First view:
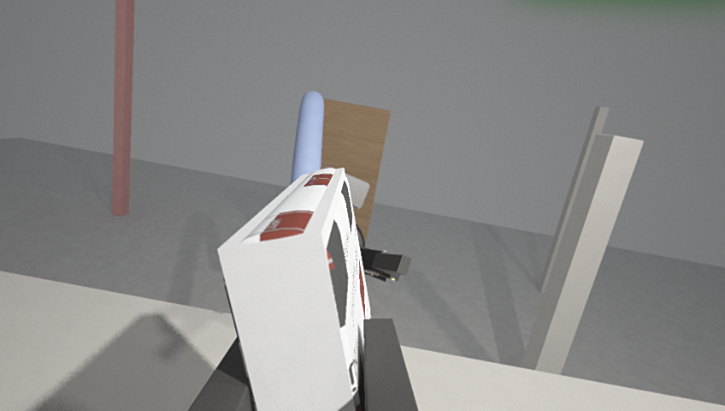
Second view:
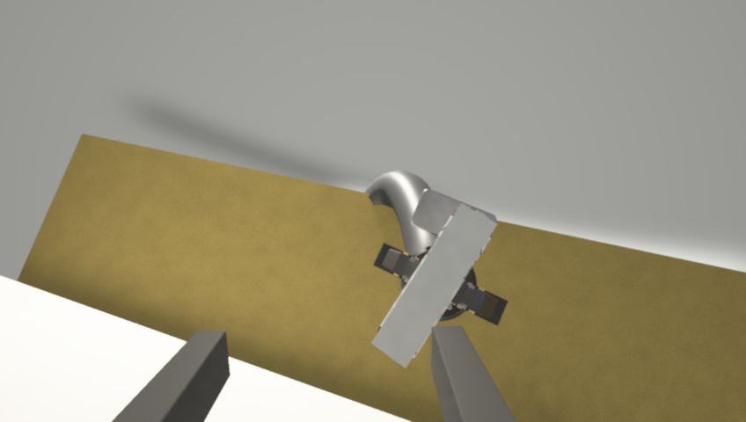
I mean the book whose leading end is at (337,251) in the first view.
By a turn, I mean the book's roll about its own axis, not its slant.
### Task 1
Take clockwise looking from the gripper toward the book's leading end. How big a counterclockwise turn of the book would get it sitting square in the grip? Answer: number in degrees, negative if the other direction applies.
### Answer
-8
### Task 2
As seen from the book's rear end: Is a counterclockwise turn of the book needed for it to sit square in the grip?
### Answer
no
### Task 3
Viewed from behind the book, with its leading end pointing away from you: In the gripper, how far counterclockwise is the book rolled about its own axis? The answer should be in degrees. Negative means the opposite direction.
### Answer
8
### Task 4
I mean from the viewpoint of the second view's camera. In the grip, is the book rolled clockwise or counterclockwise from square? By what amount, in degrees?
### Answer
8 deg clockwise
